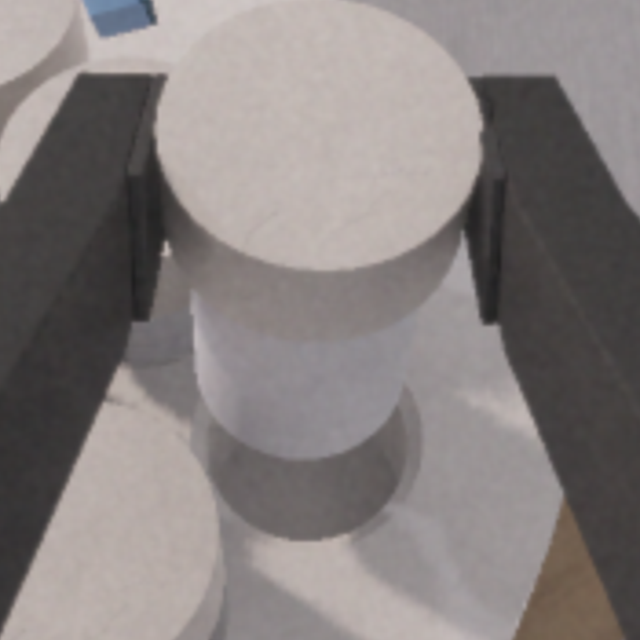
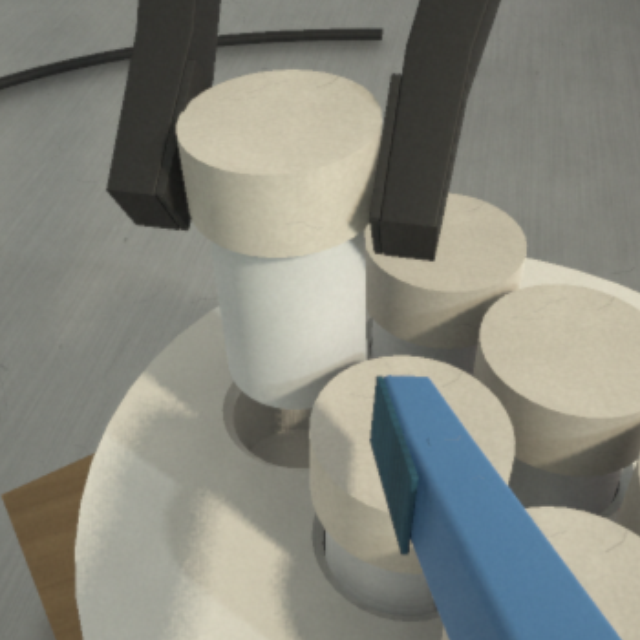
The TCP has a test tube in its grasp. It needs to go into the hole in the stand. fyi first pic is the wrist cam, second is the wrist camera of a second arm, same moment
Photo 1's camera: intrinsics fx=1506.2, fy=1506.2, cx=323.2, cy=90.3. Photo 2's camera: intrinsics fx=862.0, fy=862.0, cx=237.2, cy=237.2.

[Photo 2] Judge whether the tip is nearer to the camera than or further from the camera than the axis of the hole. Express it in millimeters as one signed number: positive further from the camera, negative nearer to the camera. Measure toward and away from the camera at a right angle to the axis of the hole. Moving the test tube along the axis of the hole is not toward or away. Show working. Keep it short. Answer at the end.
Photo 2: tip at (297, 359), hole at (297, 407)
Photo 1: tip at (300, 362), hole at (306, 436)
Let g be the gap along the axis, d the offset away from photo 2's camera, and s the offset to the right in photo 2
s ≈ 0.1 mm
In photo 2 it looks 9.0 mm out along the axis: 0.65 g + 0.76 d = 9.0
In photo 1 it looks 9.1 mm out along the axis: 0.38 g - 0.9 d - 0.2 s = 9.1
Solving: g = 17.2 mm, d = -2.9 mm
Answer: -2.9
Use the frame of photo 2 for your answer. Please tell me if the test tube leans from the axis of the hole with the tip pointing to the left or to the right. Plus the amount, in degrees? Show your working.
Tip at (297, 359)
50 mm back along its center line: (279, 134)
If it were straight, that would be at (291, 135)
The difference has a component of 12.4 px to the left
At about 6.46 px/mm, that's 12.4 / 6.46 = 1.9 mm
Its rear end leans asin(1.9 / 50) = 2° that way, so its tip points to the right
Answer: 2° right
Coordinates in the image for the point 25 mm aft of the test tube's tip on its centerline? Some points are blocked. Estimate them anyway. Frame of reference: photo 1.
(308, 265)
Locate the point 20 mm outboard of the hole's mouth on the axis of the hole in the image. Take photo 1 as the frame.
(306, 372)
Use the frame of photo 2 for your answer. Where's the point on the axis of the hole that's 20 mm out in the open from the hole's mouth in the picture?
(296, 338)
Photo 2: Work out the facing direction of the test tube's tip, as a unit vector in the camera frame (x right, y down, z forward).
[0.10, 0.79, 0.61]
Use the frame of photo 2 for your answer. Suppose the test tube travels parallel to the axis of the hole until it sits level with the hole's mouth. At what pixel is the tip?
(298, 418)
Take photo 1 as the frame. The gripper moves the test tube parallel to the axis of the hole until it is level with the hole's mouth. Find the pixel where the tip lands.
(301, 417)
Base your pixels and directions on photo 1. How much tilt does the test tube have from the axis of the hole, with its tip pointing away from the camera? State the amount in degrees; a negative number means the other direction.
0
